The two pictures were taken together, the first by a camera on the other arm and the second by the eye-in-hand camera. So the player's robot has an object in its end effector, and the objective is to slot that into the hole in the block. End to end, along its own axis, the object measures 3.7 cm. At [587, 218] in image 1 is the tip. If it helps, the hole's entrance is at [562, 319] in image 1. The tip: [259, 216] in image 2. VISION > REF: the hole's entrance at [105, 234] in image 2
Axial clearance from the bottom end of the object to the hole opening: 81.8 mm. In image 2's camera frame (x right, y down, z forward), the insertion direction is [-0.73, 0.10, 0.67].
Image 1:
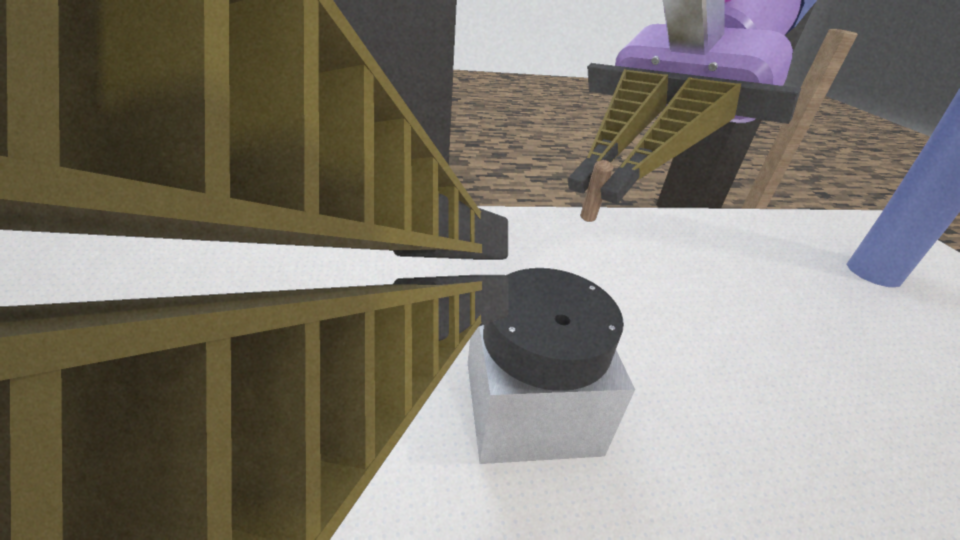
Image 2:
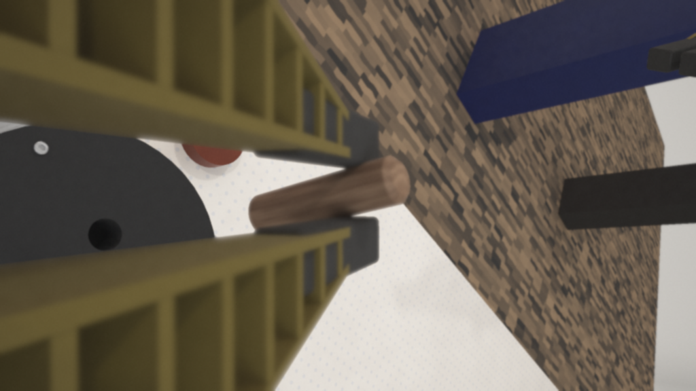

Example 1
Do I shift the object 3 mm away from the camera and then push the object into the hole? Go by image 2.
Not yet. That move goes the wrong way. Swing the object's back end 6.0° down in the image and 9.9° toward the camera, pivoting on its tip. Shift the object 3 mm toward the camera. Then guide it straight in.

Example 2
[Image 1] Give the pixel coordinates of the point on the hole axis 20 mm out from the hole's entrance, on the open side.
[568, 297]

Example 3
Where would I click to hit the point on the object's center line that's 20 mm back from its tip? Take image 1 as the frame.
[596, 190]

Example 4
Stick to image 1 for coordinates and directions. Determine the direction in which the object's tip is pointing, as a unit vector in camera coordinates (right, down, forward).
[-0.06, 0.67, 0.74]

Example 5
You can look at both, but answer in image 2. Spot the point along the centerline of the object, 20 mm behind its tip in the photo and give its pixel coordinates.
[329, 197]

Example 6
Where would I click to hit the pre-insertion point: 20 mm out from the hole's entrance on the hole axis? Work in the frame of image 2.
[130, 231]

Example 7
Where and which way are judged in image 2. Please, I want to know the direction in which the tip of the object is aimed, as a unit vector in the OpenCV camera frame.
[-0.82, 0.21, 0.53]

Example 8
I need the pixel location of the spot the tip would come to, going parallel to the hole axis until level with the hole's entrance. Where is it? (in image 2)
[114, 233]

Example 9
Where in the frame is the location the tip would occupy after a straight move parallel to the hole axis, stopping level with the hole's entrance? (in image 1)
[560, 321]

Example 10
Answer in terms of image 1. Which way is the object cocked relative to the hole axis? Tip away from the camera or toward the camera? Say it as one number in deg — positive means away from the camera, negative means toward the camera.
11.4

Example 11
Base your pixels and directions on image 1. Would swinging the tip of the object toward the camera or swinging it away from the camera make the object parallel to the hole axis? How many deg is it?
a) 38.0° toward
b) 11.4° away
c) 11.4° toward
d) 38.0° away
c

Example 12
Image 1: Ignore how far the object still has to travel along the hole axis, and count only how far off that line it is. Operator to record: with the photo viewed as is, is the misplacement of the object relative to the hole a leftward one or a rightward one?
Leftward

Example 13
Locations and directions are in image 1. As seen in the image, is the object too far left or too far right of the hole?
Too far left
